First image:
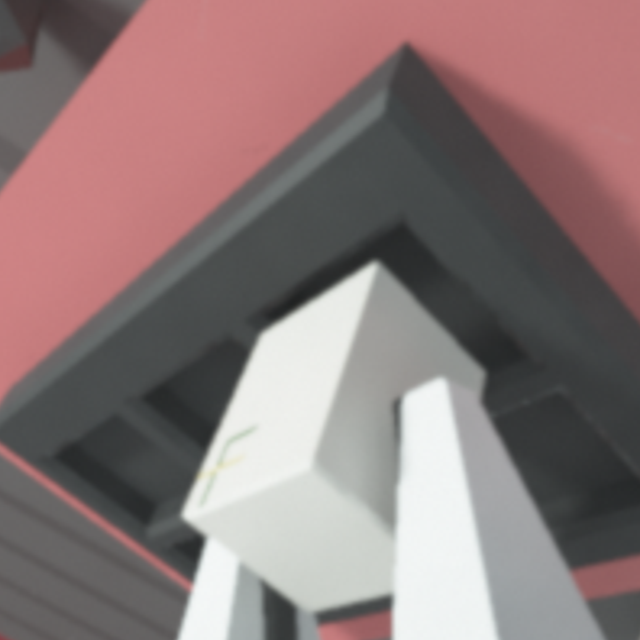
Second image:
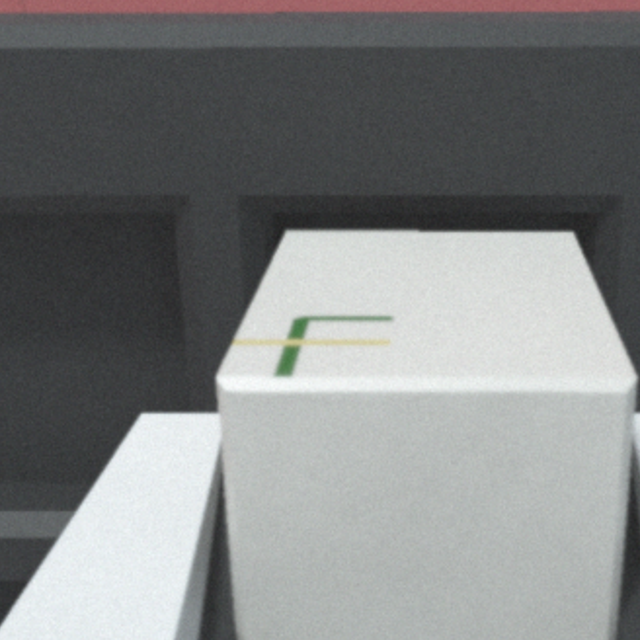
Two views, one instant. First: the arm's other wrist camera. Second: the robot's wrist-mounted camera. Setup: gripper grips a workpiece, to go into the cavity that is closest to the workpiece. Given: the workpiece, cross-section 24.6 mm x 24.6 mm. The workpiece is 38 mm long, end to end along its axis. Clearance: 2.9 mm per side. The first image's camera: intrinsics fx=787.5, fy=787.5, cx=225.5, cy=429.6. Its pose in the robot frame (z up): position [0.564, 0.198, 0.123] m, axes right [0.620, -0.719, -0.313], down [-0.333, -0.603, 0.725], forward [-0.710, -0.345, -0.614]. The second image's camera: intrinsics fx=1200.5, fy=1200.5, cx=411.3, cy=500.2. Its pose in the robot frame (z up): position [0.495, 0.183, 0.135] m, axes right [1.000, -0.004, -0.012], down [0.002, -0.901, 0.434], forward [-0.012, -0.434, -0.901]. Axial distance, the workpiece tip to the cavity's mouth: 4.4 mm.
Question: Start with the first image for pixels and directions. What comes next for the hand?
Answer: Shift the workpiece 2.3 mm right. Then guide it straight in.
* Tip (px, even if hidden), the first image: [370, 350]
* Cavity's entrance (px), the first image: [387, 343]
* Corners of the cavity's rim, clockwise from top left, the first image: [259, 322], [400, 228], [528, 366], [377, 431]
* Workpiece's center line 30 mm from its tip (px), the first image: [324, 500]
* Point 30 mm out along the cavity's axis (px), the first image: [347, 486]
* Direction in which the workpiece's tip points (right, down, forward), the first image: [0.32, -0.73, 0.61]
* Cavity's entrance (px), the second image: [429, 378]
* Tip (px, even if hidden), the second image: [428, 365]
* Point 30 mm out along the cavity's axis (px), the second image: [430, 519]
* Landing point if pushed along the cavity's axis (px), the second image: [428, 349]
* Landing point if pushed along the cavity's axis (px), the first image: [375, 332]
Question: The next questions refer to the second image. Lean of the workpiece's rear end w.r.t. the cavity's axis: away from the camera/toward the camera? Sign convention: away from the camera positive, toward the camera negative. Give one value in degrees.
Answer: 0
